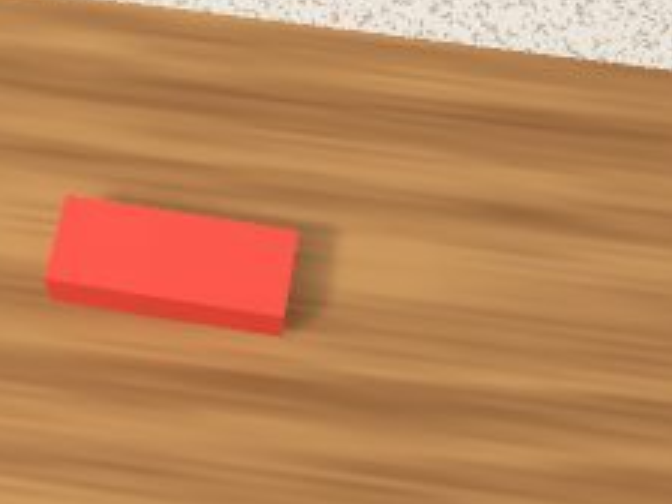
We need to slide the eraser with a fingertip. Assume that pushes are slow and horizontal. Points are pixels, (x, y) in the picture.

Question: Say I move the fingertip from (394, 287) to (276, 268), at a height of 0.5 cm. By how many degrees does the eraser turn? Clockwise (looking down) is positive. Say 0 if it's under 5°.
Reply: 0
